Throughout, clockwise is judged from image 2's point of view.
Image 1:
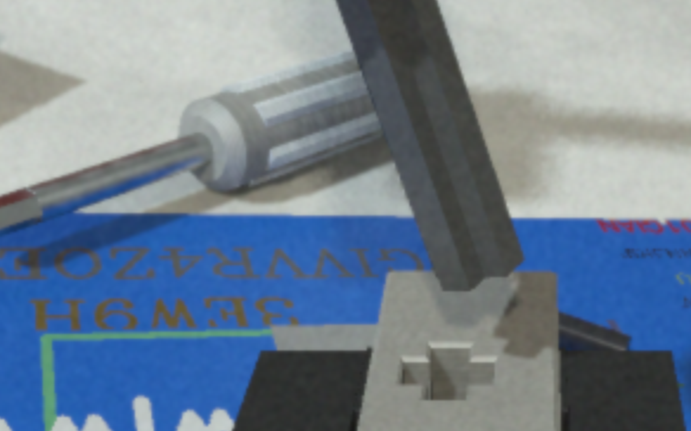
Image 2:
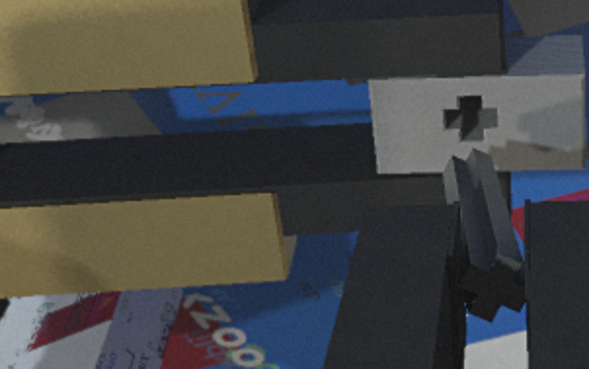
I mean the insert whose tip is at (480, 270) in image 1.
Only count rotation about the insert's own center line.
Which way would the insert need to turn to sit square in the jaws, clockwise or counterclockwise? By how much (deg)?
29° counterclockwise

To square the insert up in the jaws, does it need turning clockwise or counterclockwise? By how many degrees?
29° counterclockwise
